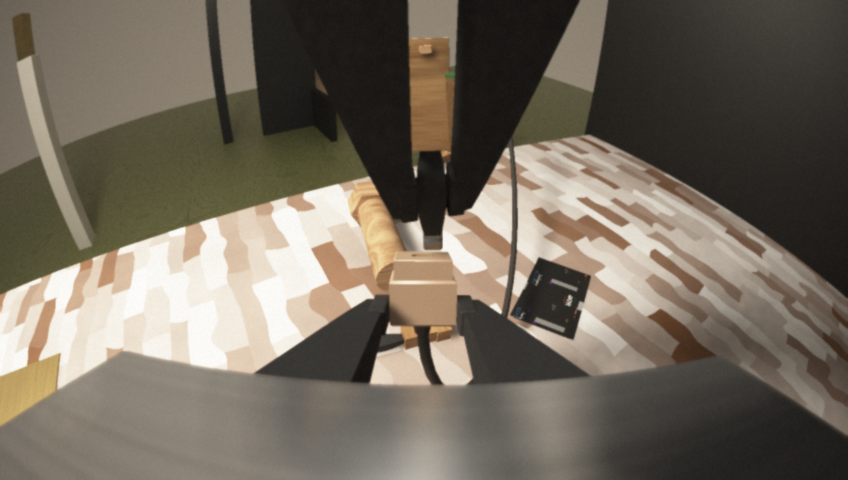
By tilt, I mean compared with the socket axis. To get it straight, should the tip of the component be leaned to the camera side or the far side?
Lean it 24° to the camera side.
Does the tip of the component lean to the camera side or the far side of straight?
It leans to the far side, by 24°.
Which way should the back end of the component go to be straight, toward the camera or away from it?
Away from the camera, by 24°.
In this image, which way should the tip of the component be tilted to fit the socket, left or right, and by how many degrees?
Left, 2 degrees
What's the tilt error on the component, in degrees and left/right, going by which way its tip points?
2° right
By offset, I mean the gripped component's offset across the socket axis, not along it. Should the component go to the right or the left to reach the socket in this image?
The left
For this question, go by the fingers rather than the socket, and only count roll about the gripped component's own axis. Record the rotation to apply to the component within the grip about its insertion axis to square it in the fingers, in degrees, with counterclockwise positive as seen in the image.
+10°
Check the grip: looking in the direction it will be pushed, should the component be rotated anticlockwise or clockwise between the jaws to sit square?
It should be rotated anticlockwise between the jaws.
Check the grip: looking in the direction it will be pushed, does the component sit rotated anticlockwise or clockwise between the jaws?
It sits rotated clockwise between the jaws.
